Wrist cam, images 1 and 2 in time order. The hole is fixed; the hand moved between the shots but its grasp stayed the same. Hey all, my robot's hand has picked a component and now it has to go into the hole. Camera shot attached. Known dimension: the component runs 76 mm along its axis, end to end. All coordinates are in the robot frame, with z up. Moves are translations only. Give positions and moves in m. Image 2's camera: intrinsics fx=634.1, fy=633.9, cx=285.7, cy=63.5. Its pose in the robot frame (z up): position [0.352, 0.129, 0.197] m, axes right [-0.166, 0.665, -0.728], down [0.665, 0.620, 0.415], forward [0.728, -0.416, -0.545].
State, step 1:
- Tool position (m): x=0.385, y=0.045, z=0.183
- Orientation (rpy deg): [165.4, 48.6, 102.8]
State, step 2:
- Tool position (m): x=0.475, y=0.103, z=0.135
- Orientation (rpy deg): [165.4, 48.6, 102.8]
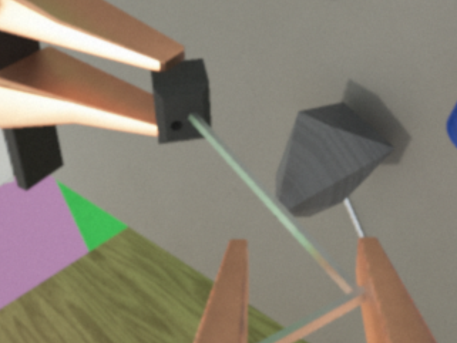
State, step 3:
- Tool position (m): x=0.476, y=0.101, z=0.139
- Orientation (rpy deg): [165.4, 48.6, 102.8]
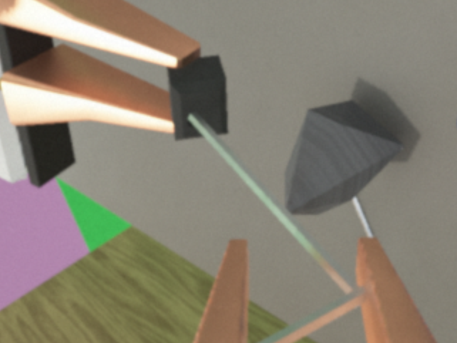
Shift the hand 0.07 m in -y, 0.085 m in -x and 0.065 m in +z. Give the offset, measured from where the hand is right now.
x=-0.085, y=-0.070, z=0.065

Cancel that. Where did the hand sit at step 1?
x=0.385, y=0.045, z=0.183
